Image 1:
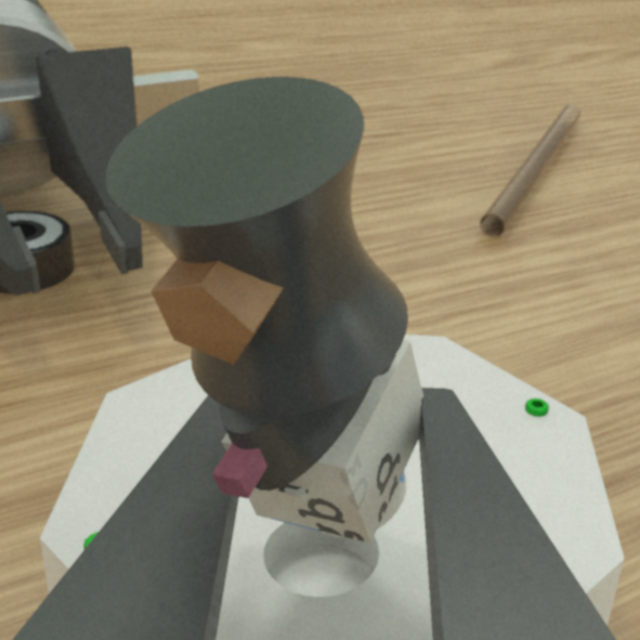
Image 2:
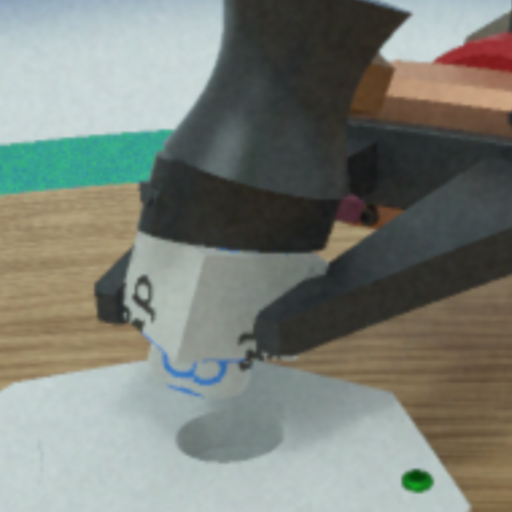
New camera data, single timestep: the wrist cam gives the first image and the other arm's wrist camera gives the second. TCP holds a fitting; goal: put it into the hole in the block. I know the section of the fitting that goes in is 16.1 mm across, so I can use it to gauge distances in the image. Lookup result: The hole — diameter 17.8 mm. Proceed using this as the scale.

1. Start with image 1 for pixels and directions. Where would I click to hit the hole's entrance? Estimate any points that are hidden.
(321, 552)

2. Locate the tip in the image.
(355, 493)

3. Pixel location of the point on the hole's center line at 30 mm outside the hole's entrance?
(328, 393)

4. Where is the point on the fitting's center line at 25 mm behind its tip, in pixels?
(317, 383)

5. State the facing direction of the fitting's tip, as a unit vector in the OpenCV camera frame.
[0.13, 0.74, 0.66]

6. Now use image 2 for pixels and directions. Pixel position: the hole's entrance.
(230, 434)

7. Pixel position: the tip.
(196, 375)

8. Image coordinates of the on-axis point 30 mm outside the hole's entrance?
(218, 260)

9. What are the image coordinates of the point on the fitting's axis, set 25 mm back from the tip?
(238, 228)

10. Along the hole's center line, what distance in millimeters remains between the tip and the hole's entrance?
10.5 mm

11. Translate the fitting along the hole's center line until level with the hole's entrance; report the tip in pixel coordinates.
(201, 433)

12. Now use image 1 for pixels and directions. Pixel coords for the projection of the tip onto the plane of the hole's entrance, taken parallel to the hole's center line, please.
(351, 545)

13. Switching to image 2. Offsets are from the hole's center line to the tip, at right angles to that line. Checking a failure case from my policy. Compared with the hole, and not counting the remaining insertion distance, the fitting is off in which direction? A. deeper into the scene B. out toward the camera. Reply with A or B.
A

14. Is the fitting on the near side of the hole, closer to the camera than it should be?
No

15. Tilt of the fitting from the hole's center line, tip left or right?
Left

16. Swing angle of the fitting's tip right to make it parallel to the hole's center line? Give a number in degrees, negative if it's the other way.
18

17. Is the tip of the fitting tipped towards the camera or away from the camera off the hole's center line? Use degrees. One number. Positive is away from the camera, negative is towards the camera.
-2

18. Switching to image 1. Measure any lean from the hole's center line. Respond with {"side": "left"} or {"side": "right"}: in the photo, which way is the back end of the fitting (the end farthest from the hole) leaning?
{"side": "left"}
